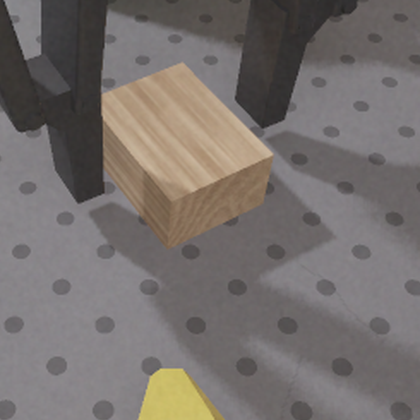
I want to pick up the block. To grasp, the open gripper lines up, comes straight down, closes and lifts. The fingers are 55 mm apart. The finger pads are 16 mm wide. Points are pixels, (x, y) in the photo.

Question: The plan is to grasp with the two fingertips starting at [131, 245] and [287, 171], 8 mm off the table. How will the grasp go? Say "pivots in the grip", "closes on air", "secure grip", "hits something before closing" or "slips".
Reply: secure grip
